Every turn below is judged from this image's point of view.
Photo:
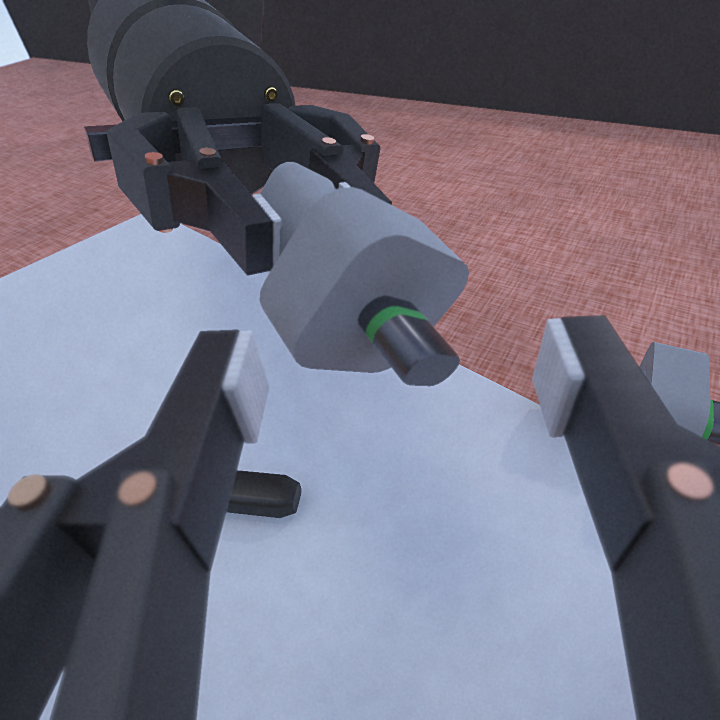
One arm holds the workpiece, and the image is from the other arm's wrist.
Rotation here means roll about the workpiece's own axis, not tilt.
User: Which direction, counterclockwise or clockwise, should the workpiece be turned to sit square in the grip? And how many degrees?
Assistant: counterclockwise, 29°
